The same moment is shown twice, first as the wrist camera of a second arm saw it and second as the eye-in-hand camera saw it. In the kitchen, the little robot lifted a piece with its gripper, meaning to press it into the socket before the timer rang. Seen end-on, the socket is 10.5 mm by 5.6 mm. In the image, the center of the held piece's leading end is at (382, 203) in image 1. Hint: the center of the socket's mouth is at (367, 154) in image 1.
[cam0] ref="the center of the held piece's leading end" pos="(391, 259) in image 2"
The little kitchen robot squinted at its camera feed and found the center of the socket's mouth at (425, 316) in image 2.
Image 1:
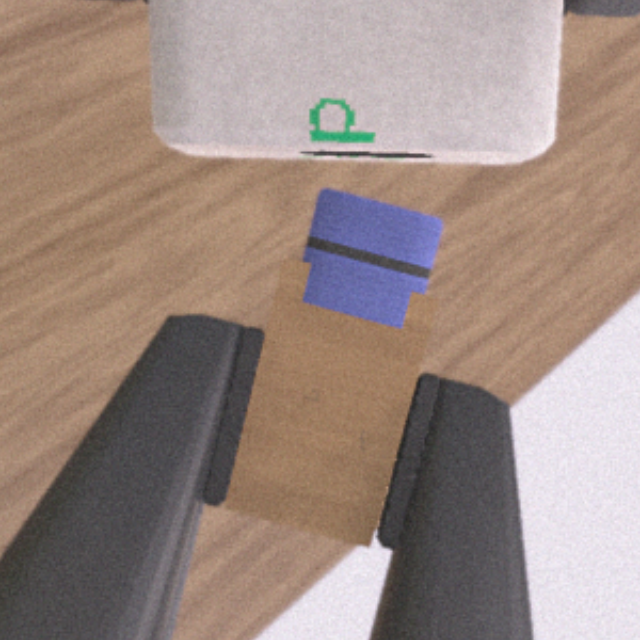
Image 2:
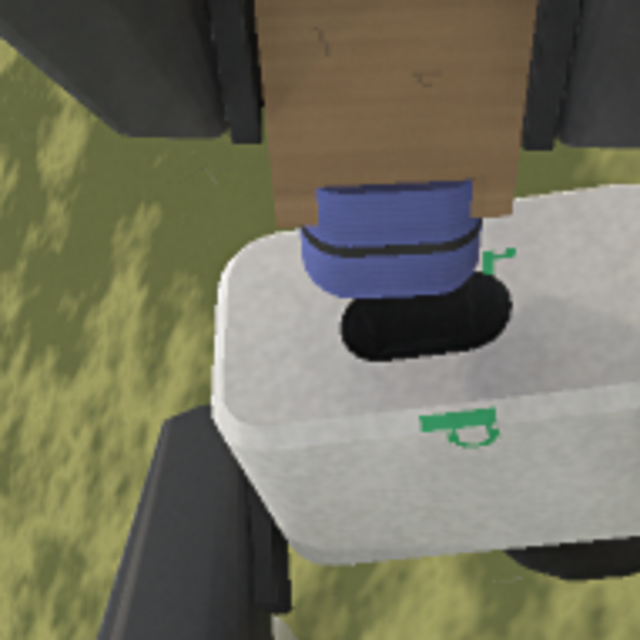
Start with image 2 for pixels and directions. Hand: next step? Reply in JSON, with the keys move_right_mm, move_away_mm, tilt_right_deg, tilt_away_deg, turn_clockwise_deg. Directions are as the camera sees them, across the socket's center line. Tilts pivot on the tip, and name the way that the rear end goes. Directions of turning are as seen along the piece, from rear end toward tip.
{"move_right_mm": 0.8, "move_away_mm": -1.8, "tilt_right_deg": -13, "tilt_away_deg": 5, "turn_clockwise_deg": 5}
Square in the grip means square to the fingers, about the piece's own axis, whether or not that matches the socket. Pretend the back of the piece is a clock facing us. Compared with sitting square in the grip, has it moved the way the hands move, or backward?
It has moved backward, 5°.
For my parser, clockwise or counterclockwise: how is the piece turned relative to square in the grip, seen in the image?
counterclockwise
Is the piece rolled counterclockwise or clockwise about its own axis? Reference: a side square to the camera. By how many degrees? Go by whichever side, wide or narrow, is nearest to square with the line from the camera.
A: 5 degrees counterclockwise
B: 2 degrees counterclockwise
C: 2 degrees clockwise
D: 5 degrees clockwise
A
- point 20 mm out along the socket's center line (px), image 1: (363, 411)
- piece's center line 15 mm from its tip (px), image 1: (335, 386)
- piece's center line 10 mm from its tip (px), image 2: (392, 134)
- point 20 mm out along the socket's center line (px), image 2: (336, 56)
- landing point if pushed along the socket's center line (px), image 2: (404, 298)
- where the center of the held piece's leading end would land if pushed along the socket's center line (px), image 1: (383, 156)
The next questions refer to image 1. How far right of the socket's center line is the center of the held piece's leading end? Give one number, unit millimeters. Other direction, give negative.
+1.2
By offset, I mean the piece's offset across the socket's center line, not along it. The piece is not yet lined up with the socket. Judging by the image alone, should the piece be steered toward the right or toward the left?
Toward the left
